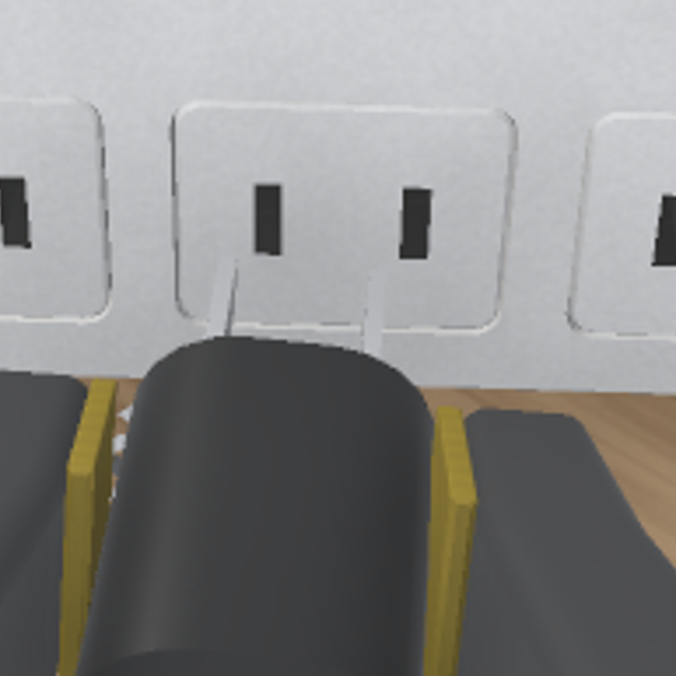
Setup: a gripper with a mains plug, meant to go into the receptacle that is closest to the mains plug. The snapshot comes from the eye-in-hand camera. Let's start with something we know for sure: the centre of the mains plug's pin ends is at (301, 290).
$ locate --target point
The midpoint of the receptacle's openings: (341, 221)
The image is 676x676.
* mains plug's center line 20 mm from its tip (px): (281, 439)
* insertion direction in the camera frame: [0.04, -0.68, 0.73]
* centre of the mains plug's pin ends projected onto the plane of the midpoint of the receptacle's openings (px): (302, 259)
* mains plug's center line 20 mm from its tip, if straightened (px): (292, 440)
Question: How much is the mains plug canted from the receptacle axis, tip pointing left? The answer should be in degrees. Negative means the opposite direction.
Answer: -3
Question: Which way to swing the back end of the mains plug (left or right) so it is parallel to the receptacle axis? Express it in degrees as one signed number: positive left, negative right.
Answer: -3
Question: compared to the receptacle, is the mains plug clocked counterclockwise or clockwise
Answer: clockwise
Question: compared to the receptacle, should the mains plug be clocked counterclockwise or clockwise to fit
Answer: counterclockwise
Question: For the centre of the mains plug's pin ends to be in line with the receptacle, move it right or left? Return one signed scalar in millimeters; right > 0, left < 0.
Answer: 3.2
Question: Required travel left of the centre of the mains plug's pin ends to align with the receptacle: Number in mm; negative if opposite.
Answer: -3.2
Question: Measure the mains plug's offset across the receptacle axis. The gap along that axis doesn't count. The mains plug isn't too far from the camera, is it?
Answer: Yes, it is.
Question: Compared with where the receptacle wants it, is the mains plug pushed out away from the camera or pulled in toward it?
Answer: Pushed out
